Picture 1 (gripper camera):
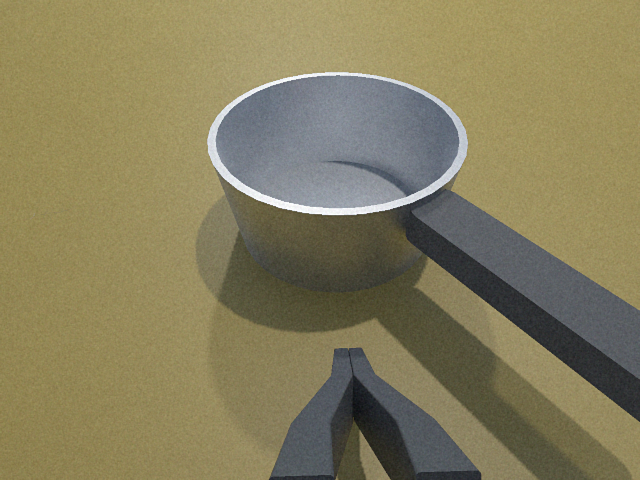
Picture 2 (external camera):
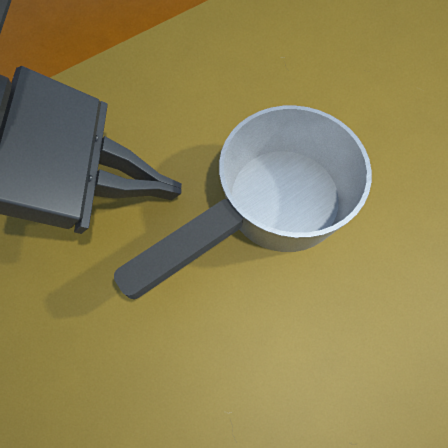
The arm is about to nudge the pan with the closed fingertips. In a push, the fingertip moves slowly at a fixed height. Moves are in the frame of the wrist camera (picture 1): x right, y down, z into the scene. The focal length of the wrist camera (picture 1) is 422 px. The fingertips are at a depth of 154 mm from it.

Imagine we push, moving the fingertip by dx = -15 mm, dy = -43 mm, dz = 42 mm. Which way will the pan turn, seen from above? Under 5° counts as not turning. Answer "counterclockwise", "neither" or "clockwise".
clockwise

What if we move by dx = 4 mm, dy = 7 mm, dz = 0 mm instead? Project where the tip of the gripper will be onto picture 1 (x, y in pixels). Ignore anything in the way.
(360, 388)

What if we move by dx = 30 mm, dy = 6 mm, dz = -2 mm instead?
(431, 385)

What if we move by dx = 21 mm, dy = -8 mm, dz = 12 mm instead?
(398, 338)
